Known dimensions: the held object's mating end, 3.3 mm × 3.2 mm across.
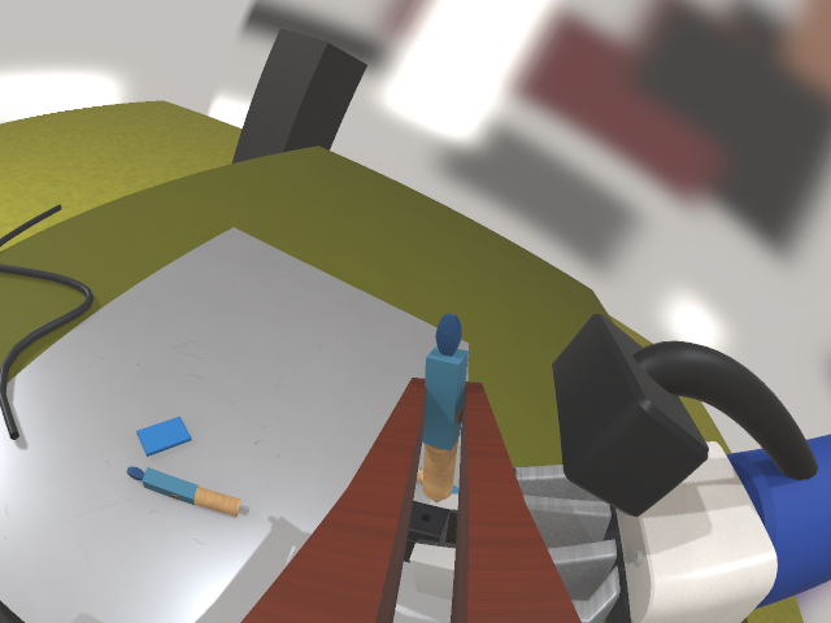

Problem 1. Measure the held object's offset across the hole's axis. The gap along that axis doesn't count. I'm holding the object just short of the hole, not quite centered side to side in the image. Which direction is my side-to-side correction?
Leftward.

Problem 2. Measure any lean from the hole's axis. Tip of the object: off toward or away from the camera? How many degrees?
Away, 1.9°

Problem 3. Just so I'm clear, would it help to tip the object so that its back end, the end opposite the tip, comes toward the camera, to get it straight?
No
